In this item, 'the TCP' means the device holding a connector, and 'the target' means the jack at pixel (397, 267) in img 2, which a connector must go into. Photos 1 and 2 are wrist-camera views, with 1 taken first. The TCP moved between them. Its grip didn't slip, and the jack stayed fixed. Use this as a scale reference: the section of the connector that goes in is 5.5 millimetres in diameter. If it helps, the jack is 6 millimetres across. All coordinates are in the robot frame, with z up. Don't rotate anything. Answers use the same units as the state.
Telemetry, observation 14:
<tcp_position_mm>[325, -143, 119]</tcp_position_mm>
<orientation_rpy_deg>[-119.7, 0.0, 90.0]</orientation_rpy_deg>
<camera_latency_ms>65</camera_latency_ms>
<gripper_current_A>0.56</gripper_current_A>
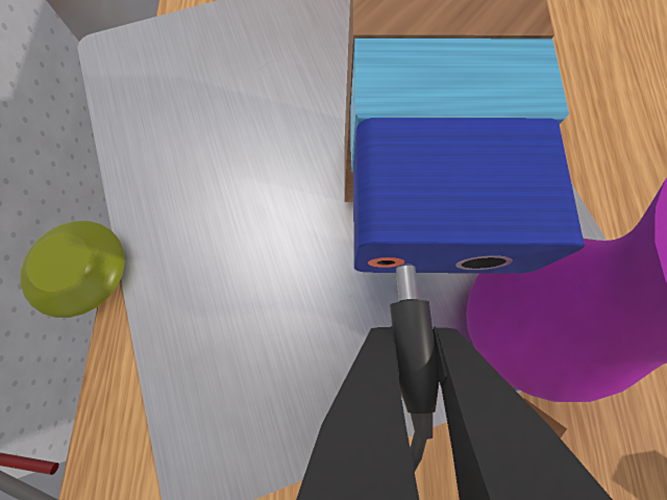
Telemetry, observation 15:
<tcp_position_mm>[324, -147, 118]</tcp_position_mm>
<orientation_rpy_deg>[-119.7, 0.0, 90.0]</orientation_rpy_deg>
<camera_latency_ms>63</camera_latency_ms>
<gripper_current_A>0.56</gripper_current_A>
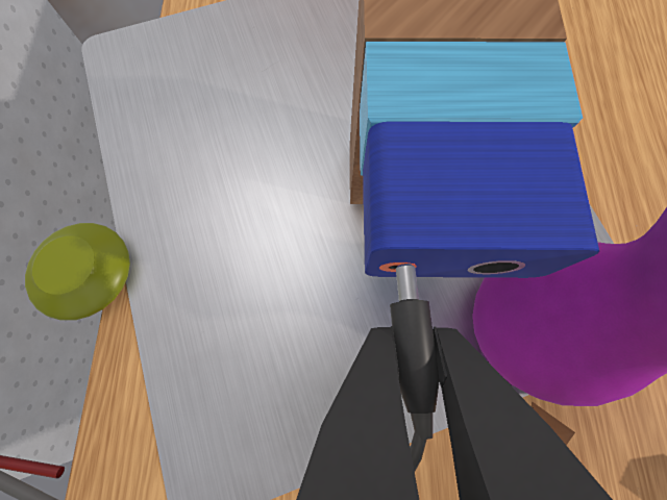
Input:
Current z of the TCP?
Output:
118
